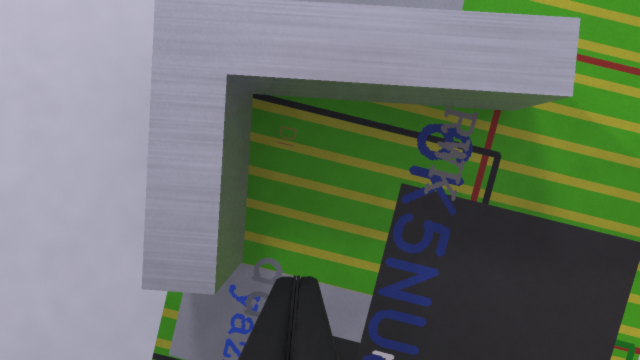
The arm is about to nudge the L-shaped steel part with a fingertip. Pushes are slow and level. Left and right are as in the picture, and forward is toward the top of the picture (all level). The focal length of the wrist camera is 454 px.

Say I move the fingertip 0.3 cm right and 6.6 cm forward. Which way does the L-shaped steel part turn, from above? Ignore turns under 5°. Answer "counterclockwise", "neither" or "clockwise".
neither

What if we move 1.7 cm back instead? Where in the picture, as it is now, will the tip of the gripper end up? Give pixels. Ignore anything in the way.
(297, 339)
